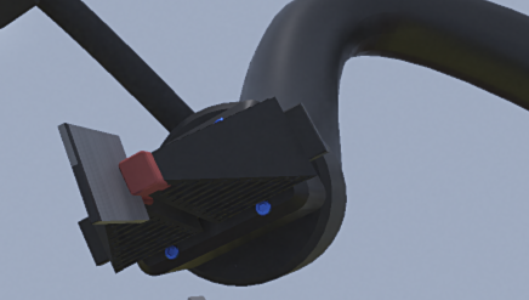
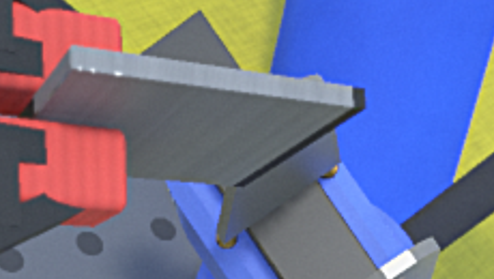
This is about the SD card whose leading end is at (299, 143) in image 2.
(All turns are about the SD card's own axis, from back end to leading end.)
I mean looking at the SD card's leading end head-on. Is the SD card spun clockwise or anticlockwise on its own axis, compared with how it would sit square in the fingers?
Clockwise
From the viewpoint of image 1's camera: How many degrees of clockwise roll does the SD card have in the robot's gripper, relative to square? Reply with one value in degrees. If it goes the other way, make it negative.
5.1
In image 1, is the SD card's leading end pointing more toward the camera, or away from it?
Toward
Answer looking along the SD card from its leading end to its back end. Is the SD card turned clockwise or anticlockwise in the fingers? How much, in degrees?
Clockwise, 5.1°
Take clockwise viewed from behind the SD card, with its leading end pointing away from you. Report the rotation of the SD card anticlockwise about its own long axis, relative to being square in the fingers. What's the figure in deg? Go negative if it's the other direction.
5.1
